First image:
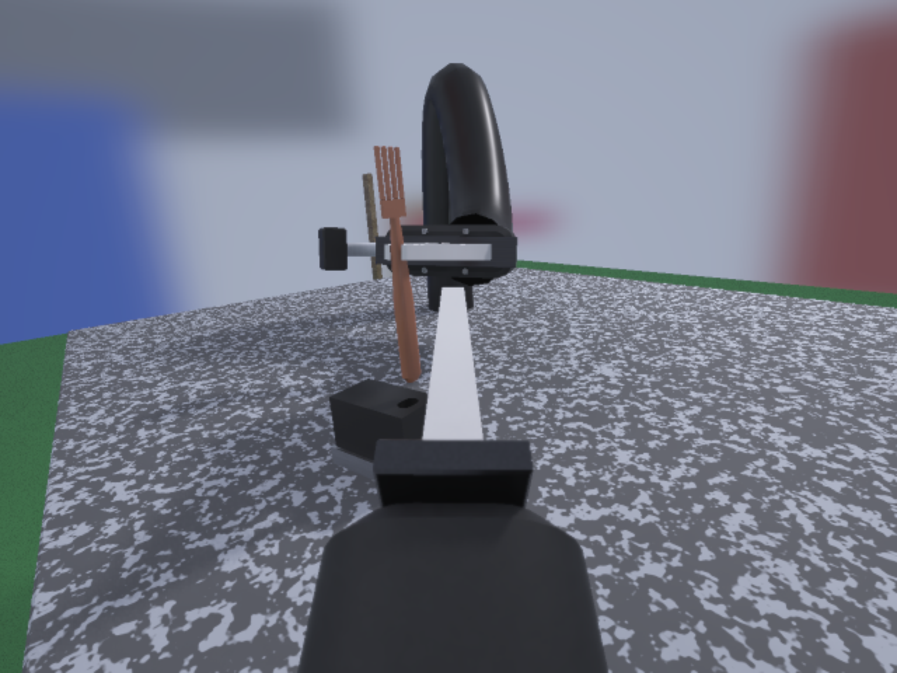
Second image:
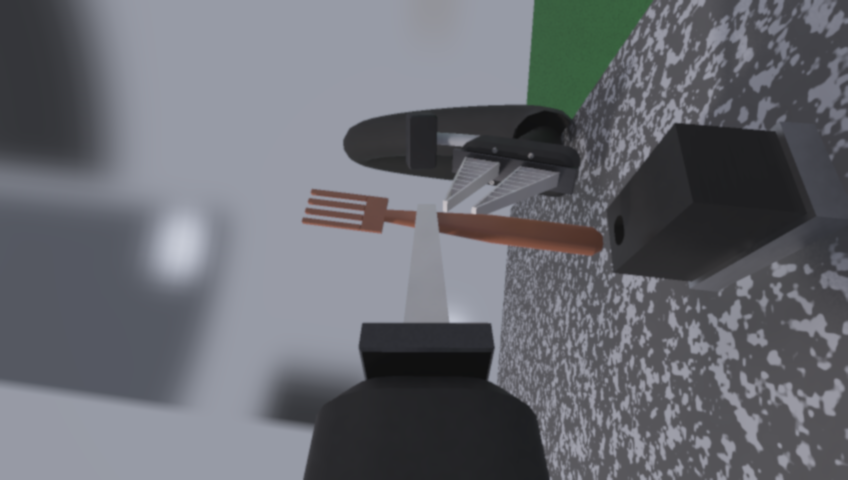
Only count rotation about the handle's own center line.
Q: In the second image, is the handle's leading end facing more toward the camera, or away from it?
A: away
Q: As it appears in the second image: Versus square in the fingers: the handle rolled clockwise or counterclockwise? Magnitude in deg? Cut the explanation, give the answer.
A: clockwise, 22°
